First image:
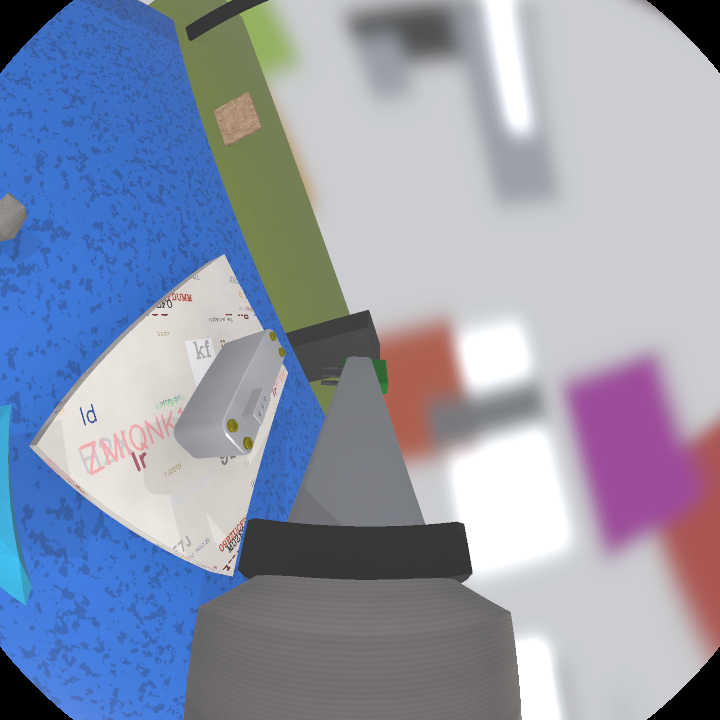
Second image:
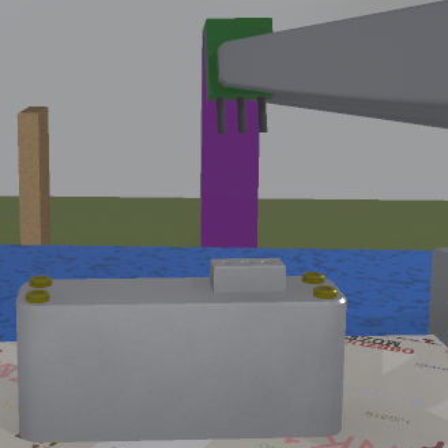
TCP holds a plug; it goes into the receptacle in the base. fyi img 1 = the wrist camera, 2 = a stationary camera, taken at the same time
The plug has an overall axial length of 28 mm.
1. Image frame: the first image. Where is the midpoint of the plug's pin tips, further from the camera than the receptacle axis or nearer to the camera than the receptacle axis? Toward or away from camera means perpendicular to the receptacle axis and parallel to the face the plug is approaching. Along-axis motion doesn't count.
Nearer
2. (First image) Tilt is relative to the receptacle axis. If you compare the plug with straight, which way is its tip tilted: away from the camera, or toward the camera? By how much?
Toward the camera, 13 degrees
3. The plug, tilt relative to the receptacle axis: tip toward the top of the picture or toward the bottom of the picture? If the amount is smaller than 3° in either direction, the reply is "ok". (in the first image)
Up
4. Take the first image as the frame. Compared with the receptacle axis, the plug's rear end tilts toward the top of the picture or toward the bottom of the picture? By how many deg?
Down, 14°
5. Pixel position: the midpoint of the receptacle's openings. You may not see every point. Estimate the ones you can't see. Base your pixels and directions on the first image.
[262, 405]
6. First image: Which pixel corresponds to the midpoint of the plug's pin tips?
[322, 375]
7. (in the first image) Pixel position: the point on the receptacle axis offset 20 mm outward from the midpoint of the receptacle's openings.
[298, 398]
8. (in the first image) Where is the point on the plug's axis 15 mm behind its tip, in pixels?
[356, 375]
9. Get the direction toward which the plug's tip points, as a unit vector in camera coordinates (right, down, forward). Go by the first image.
[-1.00, -0.02, 0.00]
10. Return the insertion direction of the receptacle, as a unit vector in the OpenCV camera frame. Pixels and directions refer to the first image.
[-0.95, 0.23, 0.20]
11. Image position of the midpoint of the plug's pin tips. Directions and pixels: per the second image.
[242, 132]
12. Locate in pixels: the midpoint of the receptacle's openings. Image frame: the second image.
[247, 262]
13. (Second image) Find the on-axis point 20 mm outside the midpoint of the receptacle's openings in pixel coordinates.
[249, 186]
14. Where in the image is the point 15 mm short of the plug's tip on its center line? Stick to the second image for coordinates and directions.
[239, 72]
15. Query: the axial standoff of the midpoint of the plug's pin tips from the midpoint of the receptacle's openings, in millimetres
35 mm
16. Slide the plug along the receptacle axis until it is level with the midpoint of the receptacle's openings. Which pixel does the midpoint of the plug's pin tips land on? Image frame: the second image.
[240, 270]
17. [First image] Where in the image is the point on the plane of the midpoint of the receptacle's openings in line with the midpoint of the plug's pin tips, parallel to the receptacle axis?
[256, 390]
